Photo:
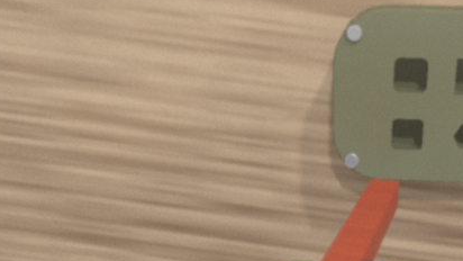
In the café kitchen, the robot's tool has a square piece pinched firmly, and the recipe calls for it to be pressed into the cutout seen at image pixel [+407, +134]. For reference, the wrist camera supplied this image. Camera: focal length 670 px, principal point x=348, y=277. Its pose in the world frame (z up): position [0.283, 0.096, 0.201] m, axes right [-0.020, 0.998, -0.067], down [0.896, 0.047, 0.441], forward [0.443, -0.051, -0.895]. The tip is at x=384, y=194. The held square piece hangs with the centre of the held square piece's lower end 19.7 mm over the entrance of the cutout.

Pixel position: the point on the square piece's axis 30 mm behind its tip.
x=359, y=241
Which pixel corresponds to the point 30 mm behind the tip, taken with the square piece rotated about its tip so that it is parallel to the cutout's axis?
x=381, y=241
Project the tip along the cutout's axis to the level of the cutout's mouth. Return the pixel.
x=385, y=170
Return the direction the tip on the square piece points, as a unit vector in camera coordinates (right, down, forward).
[0.22, -0.44, 0.87]
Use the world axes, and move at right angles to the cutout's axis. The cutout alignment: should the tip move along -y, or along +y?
+y
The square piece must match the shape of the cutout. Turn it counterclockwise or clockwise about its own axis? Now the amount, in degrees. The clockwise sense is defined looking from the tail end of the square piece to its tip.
0.0°
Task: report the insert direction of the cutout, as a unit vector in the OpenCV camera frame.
[0.07, -0.44, 0.90]
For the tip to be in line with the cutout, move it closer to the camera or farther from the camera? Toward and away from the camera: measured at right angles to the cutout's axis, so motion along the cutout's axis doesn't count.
Closer
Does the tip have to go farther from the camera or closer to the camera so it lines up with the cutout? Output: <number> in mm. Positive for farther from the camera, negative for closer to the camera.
-10.0
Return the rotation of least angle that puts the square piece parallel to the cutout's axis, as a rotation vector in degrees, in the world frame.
[-9, -1, 0]
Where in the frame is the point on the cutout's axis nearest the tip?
x=408, y=154
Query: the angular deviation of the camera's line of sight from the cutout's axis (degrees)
14.2°
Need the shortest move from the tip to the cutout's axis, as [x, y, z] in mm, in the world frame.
[-10.2, 5.4, 0.0]
